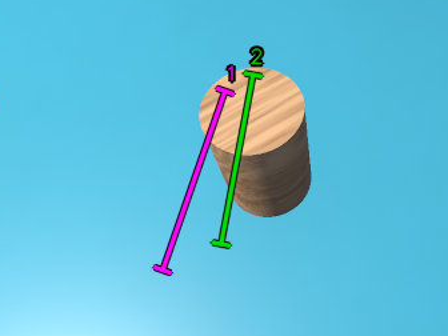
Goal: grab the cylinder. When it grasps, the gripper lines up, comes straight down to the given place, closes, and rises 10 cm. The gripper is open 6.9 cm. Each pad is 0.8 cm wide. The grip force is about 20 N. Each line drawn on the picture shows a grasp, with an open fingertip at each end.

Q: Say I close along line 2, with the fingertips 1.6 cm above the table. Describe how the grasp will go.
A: It's held firmly, and lifts cleanly.
